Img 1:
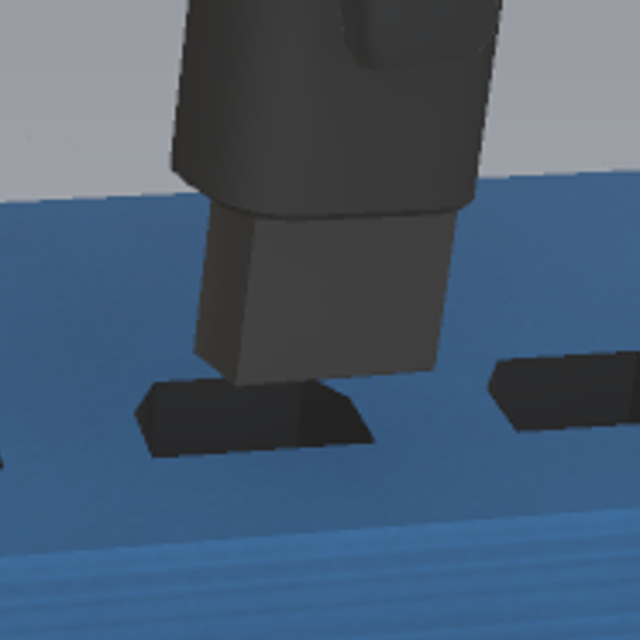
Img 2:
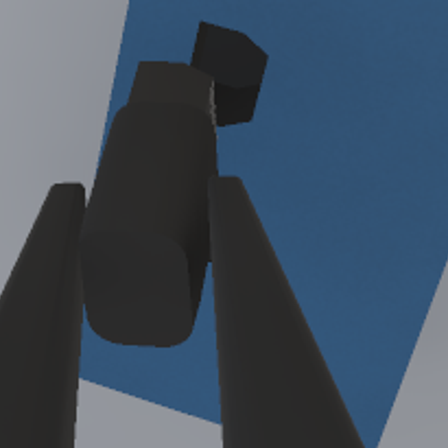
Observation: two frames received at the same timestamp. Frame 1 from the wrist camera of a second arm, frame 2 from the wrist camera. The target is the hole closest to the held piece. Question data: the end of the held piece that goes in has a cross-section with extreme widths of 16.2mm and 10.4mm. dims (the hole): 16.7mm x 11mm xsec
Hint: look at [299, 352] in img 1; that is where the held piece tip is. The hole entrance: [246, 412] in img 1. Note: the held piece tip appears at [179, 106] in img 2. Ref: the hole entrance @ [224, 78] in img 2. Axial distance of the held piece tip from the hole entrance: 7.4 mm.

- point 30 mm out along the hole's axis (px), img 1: [269, 34]
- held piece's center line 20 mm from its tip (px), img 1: [333, 82]
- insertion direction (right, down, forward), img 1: [-0.02, 0.94, 0.35]
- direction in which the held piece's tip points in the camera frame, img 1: [-0.09, 0.97, 0.23]
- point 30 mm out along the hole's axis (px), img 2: [176, 186]
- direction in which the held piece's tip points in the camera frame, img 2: [0.18, -0.59, 0.79]
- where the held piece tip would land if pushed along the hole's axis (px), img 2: [191, 82]
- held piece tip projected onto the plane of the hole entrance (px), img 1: [293, 443]
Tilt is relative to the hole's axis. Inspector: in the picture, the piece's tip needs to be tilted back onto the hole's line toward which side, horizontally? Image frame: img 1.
Right
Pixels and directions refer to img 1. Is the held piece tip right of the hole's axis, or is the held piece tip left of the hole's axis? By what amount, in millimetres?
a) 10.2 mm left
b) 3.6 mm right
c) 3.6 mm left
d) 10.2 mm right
b
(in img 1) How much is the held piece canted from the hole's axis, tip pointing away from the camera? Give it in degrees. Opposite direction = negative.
-7.9
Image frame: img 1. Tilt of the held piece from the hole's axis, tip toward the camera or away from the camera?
toward
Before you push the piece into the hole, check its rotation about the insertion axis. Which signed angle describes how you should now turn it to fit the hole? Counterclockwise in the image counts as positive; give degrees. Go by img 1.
-13.8°
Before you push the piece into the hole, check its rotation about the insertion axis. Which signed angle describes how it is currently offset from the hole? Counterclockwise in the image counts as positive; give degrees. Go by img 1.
+13.8°
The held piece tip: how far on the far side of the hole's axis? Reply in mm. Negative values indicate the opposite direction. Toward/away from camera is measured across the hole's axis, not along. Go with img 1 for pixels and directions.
-3.9
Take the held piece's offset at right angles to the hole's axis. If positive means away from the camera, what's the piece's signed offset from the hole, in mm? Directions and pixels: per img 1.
-3.9 mm
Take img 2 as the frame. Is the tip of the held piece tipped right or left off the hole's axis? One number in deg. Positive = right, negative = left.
-7.4
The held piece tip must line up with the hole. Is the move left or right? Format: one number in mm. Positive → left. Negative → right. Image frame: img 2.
-4.3
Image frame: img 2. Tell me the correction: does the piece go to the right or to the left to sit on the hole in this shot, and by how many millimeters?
To the right, 4.3 millimeters
